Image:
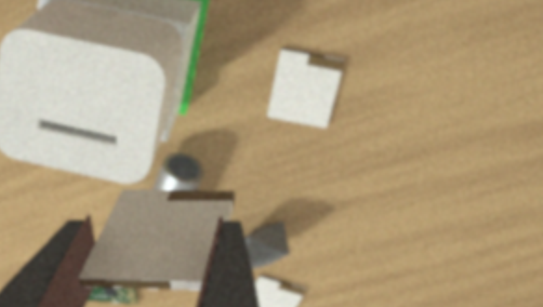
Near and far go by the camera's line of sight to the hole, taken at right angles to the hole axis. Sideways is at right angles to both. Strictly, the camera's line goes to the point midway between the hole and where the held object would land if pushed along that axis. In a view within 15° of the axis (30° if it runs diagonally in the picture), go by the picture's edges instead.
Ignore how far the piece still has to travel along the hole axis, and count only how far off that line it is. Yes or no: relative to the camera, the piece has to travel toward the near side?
No
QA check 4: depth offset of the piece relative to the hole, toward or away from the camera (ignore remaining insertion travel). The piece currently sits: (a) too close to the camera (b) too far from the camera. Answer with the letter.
a
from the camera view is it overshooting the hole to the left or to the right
to the right
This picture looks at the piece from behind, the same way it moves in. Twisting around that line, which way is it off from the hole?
Counterclockwise.
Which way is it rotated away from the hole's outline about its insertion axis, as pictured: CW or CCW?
CCW
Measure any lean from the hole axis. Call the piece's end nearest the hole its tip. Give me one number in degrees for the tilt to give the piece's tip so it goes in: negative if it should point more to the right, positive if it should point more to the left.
+2°
